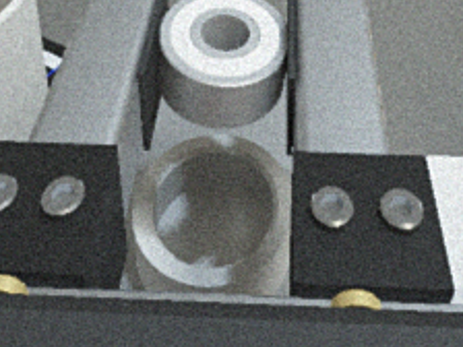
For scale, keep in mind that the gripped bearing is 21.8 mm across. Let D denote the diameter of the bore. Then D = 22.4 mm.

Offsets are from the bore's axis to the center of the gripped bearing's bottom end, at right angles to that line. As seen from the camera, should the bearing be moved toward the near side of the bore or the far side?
near

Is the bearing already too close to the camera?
No

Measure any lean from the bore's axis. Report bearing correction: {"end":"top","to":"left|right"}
{"end":"top","to":"left"}

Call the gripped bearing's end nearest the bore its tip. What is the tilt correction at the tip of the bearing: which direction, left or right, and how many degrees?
Right, 5°

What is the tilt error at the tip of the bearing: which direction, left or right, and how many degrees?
Left, 5°

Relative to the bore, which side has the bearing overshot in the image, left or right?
Right
